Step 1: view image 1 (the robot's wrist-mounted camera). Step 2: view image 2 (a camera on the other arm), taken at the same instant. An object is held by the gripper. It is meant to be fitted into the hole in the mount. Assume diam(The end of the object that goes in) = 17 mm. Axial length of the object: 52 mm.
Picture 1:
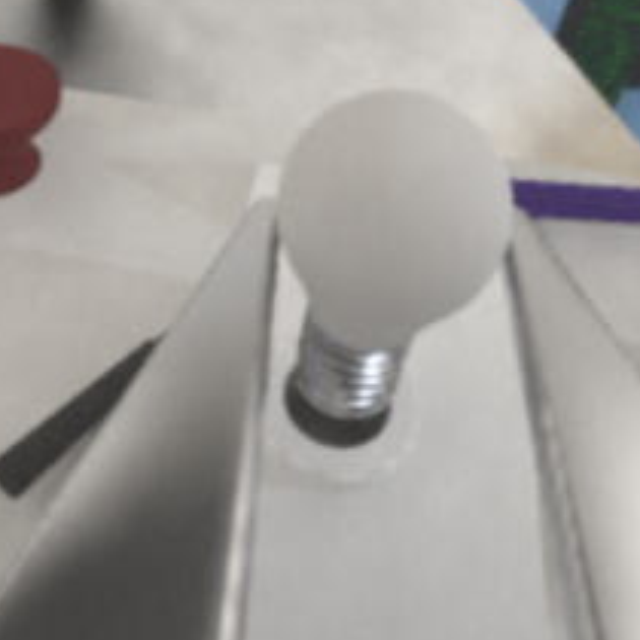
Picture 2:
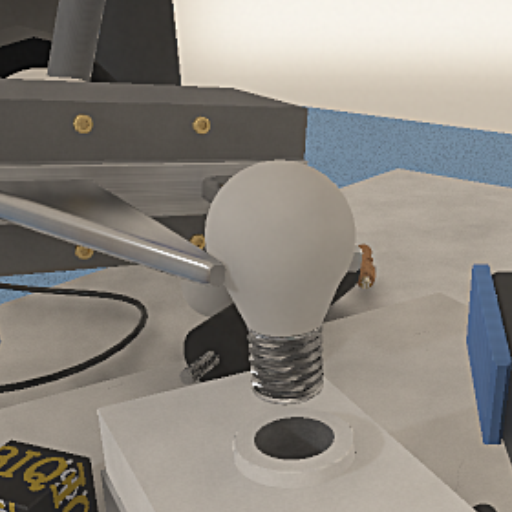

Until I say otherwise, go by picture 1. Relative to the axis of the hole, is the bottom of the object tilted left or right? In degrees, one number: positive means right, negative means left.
0
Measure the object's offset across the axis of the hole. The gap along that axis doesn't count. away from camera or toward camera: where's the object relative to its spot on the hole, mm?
toward camera, 3.5 mm
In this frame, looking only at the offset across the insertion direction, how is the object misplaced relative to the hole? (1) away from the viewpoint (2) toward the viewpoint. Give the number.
2
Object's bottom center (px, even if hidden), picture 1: (345, 372)
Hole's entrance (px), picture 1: (337, 396)
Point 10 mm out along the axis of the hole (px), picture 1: (348, 359)
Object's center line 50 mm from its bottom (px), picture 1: (415, 131)
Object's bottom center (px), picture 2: (287, 387)
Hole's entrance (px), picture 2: (294, 437)
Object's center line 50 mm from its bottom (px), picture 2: (278, 174)
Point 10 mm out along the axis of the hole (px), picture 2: (292, 399)
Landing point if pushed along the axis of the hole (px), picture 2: (289, 430)
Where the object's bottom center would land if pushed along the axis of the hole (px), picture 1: (333, 414)
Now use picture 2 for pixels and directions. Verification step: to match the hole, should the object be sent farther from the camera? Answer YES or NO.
NO
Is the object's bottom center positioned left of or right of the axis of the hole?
Left
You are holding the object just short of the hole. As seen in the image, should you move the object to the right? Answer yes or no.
Yes
